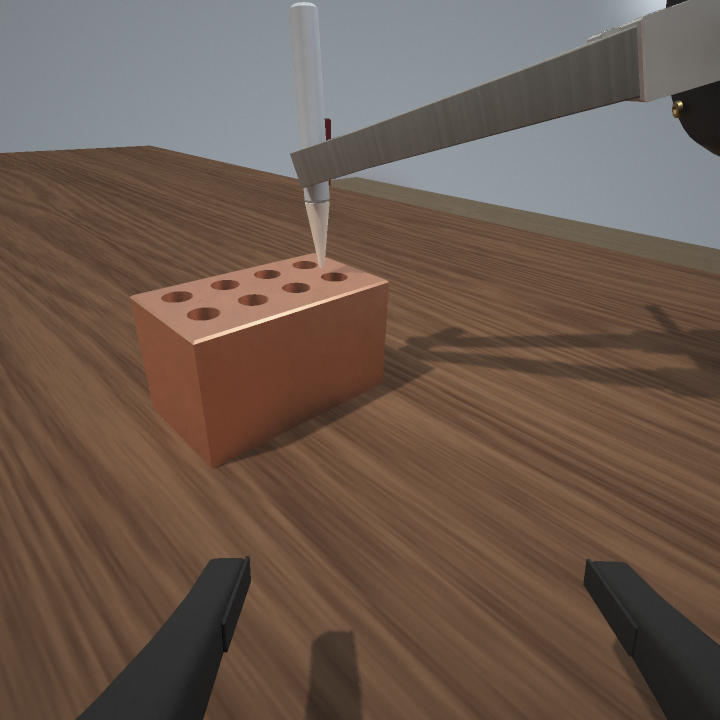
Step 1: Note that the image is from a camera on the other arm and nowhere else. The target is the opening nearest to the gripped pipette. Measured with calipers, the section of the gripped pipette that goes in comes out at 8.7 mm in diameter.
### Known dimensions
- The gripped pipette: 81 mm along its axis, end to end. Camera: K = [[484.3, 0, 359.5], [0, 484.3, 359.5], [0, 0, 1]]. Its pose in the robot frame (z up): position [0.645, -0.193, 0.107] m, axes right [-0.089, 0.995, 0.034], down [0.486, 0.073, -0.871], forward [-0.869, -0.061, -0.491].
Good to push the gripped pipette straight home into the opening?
No. Tilt the gripped pipette's tail end 4° to the right and 6° toward the viewer, pivoting on its bottom. Move the gripped pipette 4.6 mm to the right and 1.3 mm toward the viewer. Then guide it straight in.

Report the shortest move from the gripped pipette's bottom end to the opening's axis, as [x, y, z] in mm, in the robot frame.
[0.7, 4.8, 0.0]

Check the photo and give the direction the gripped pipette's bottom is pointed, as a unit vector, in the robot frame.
[0.09, 0.08, -0.99]
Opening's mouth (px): [334, 276]
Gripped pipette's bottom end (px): [321, 267]
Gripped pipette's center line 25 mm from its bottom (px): [316, 197]
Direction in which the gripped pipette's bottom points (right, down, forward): [0.04, 0.91, 0.40]
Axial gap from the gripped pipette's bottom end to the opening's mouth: 3.1 mm
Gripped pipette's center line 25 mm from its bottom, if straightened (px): [321, 198]
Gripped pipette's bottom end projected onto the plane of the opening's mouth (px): [321, 275]
